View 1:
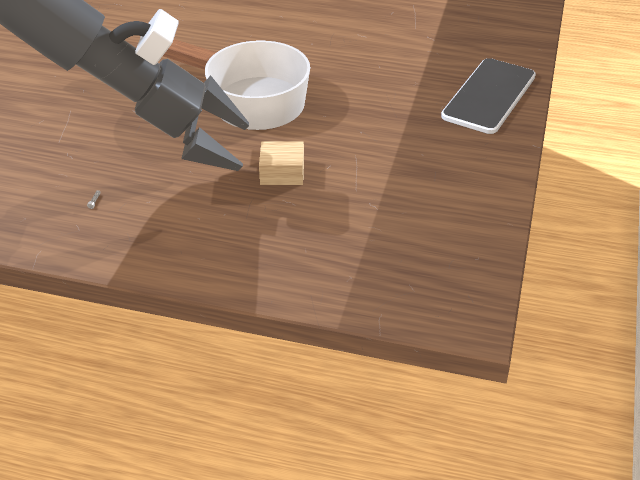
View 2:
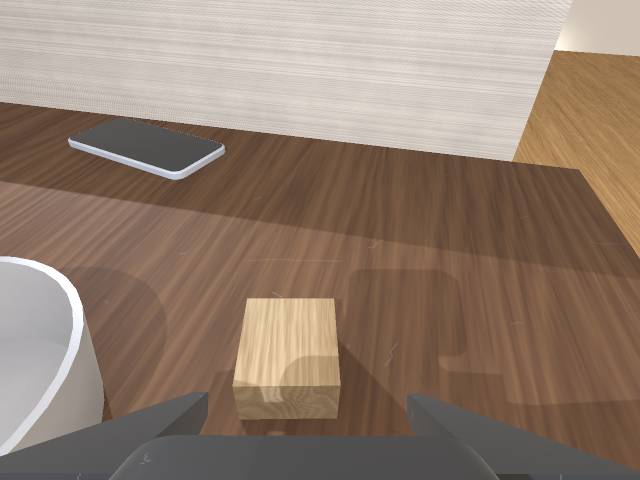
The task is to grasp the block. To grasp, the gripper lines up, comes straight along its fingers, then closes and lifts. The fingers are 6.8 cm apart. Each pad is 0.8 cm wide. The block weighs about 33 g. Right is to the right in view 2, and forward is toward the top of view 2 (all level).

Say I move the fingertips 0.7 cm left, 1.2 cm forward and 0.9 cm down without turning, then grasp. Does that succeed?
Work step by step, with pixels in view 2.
Open fingertips: [201, 384] and [379, 385]
Their height above the table: 3.3 cm
Way in: clear.
Between the pads: nothing. They close 0.7 cm short of it.
Answer: No
